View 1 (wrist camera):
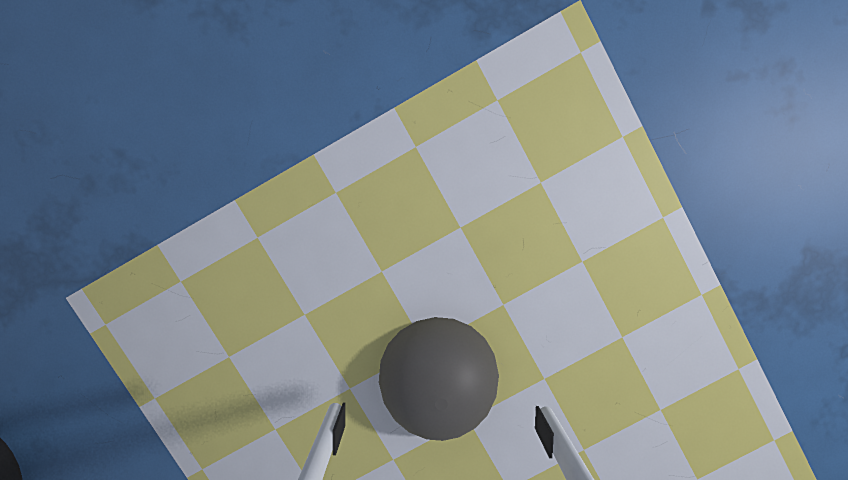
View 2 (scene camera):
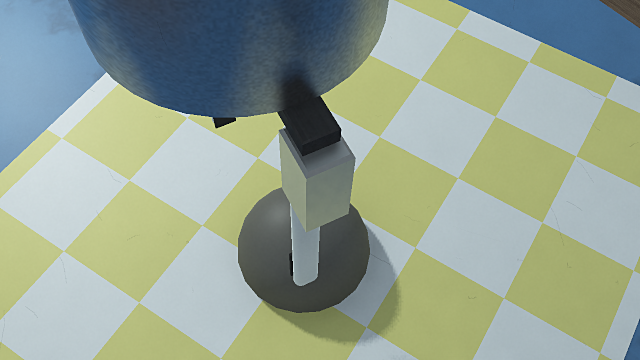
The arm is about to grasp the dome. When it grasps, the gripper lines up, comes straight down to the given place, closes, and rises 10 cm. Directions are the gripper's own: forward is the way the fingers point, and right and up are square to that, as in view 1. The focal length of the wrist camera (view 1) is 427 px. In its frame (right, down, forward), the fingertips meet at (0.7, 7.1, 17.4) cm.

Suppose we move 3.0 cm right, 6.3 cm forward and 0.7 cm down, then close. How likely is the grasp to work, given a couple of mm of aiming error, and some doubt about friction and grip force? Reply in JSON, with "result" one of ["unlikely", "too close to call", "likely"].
{"result": "unlikely"}

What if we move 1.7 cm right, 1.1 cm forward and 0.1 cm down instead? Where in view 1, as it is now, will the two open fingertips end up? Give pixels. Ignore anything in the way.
(388, 403) and (566, 406)

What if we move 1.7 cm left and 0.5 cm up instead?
(303, 401) and (494, 405)
